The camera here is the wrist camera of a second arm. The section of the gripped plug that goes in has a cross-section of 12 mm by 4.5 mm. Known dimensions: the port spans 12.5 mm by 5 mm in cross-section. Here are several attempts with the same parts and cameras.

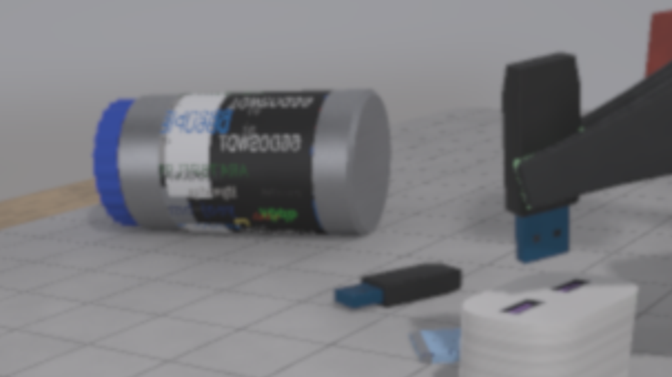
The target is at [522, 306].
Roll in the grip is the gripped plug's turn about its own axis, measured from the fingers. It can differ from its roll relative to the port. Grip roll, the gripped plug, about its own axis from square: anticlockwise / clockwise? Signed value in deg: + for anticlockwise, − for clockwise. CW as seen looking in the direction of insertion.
23
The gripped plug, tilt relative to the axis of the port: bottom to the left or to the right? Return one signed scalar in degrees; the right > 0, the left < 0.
4
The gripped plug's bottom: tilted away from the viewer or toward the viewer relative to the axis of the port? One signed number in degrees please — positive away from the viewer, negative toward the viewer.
7
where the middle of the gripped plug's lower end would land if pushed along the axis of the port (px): [539, 298]
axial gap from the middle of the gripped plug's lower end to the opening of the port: 10.3 mm

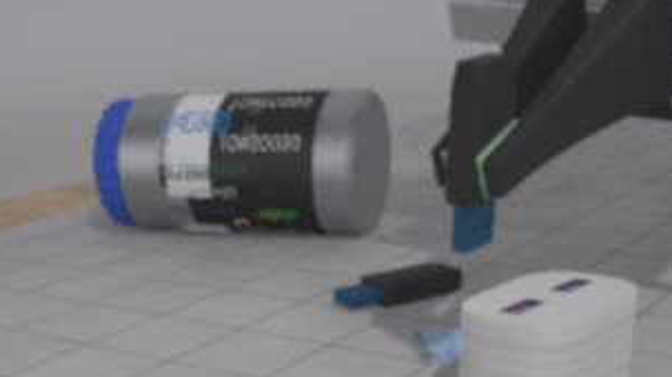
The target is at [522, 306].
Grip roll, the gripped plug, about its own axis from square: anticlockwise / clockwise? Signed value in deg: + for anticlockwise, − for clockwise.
0
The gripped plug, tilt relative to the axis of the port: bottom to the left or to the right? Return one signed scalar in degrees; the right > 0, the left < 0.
-2
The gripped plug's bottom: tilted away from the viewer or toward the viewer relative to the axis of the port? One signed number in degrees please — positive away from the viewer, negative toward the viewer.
5
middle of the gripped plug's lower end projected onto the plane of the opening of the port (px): [470, 286]
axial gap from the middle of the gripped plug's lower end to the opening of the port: 10.2 mm

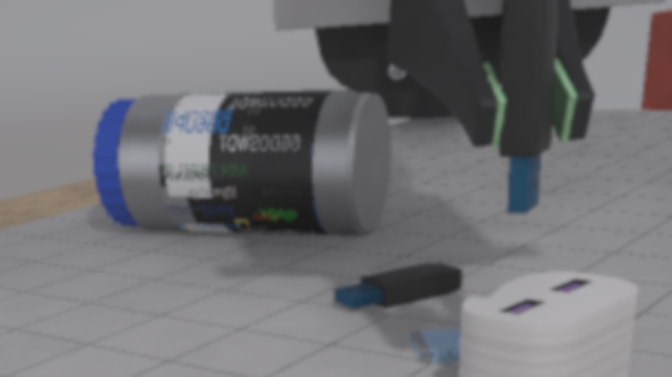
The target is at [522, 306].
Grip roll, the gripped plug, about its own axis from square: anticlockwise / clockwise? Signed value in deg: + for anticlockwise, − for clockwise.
-28
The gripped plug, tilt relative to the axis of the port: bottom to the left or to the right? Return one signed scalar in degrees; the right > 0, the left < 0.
1
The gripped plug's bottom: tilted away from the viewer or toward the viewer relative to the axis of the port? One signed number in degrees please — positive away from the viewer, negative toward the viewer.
-2
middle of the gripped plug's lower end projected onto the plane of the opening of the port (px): [516, 313]
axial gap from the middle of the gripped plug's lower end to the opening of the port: 24.0 mm

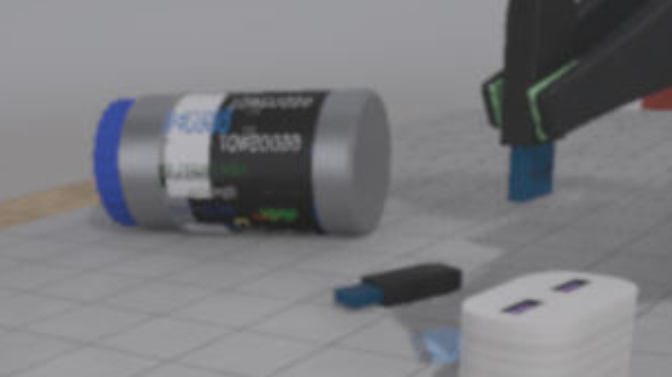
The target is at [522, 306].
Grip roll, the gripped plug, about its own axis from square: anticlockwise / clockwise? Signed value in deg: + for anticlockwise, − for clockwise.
19
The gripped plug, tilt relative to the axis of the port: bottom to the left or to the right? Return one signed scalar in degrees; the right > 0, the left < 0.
0
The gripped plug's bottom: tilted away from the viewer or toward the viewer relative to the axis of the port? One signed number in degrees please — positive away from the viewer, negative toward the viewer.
0
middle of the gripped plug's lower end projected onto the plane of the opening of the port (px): [522, 306]
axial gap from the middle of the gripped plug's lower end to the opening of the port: 25.4 mm

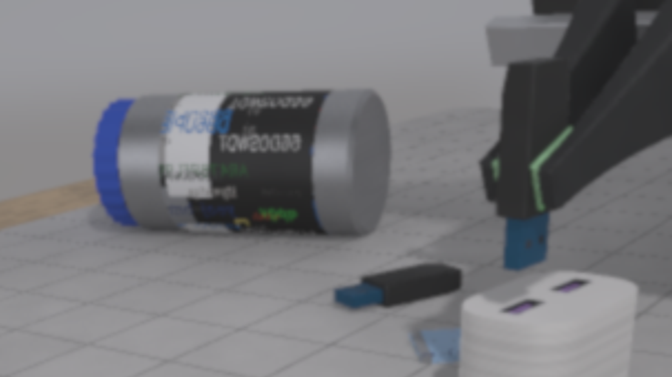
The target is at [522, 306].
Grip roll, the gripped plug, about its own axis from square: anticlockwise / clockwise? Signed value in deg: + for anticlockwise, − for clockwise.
0
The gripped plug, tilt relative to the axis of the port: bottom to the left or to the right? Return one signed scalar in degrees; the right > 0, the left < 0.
0
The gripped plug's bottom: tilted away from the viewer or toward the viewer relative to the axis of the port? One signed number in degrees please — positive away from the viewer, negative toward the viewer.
0
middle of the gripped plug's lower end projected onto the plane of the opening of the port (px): [522, 306]
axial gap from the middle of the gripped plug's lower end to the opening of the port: 10.0 mm
